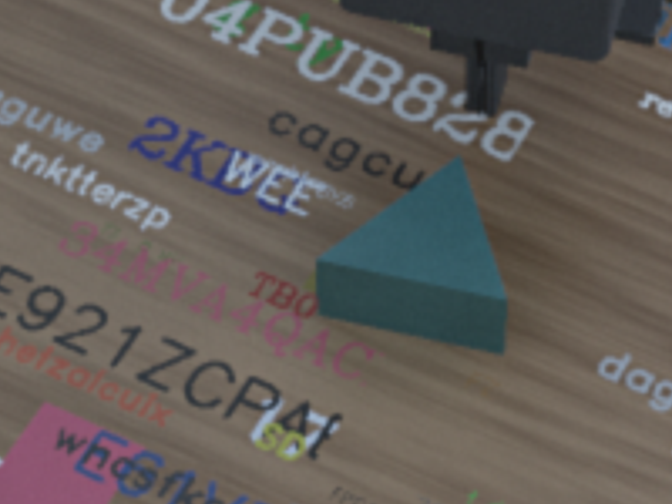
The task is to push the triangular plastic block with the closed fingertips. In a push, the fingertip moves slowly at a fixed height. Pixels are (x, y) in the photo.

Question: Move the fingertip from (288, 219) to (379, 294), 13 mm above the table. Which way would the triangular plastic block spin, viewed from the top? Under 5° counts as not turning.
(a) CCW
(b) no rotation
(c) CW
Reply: a
